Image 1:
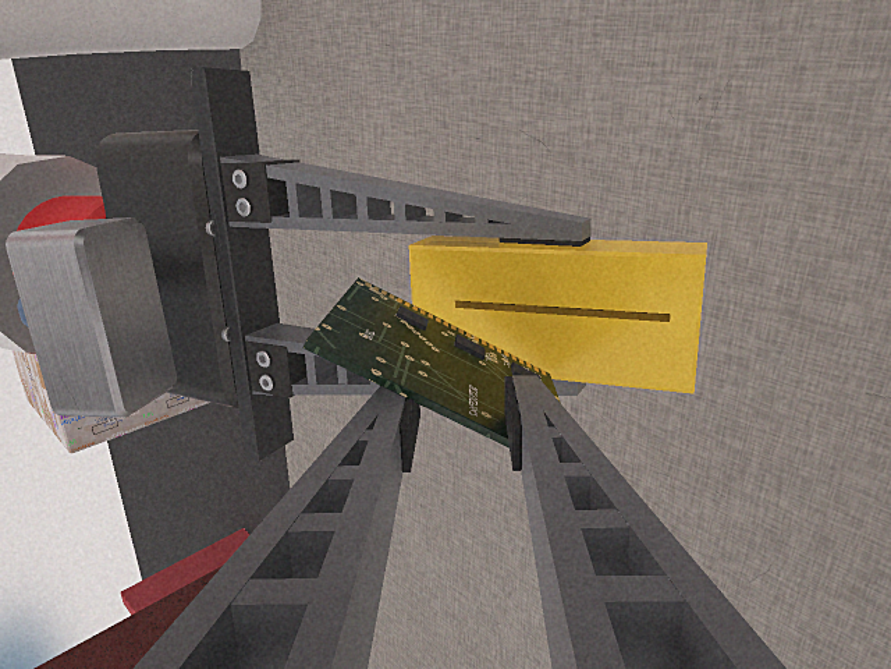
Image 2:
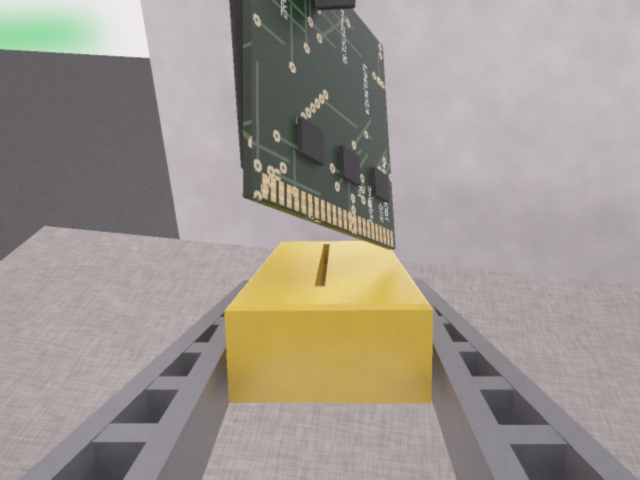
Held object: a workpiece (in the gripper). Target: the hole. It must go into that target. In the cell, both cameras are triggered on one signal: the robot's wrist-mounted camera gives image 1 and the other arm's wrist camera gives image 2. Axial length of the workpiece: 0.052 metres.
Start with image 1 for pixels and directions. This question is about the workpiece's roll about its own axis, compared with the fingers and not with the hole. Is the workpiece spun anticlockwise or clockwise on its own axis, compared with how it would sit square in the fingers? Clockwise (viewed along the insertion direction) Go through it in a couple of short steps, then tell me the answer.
Across its leading end, its midline runs from (359, 281) to (546, 374)
Square in the fingers, that would run from (349, 331) to (559, 326)
So it's rolled about 29° clockwise
Answer: Clockwise

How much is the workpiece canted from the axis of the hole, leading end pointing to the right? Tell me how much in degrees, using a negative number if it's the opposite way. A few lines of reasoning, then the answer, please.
Leading end at (454, 328)
50 mm back along its center line: (448, 409)
If it were straight, that would be at (349, 412)
The difference has a component of 93.0 px to the right
At about 5.51 px/mm, that's 93.0 / 5.51 = 16.9 mm
Its back end leans asin(16.9 / 50) = 20° that way, so its leading end points to the left
Answer: -20

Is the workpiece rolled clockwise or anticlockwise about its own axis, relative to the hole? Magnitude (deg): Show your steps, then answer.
Across its leading end, its midline runs from (359, 281) to (546, 374)
Matched to the hole, that would run from (349, 331) to (559, 326)
So it's rolled about 29° clockwise
Answer: Clockwise, 29°

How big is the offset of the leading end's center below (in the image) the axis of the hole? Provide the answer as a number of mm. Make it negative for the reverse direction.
4.2

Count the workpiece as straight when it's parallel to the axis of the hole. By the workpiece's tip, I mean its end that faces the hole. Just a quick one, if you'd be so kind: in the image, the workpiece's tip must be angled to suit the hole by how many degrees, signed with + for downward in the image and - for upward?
-2°

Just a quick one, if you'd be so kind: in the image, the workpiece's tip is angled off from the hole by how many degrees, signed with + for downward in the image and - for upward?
+2°

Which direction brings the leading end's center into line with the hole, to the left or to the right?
Right

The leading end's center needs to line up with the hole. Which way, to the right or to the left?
Right
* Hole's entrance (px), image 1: (556, 310)
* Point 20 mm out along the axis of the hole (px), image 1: (535, 335)
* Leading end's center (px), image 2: (337, 230)
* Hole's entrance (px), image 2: (324, 260)
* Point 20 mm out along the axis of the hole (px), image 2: (322, 173)
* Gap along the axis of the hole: 9.7 mm
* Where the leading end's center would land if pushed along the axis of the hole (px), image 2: (338, 282)
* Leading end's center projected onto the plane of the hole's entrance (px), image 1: (468, 317)

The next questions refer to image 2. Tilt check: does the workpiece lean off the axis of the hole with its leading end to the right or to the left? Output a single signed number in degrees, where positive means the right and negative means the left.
1

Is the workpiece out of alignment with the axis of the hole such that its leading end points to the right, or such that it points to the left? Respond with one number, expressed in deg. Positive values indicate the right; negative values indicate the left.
1
